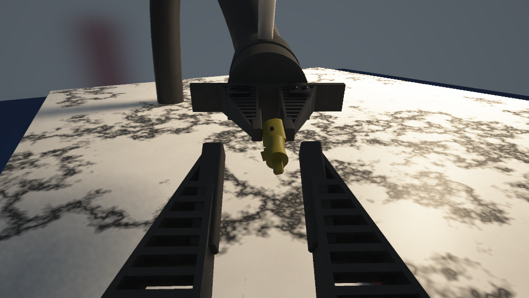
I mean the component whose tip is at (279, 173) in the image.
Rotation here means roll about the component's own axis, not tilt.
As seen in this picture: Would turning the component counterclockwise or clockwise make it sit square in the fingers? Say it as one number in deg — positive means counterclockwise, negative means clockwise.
-15
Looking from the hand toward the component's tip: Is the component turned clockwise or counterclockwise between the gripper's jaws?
Clockwise
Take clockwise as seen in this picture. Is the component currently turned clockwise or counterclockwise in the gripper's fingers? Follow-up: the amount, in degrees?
Counterclockwise, 15°
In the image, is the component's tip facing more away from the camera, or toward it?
Toward
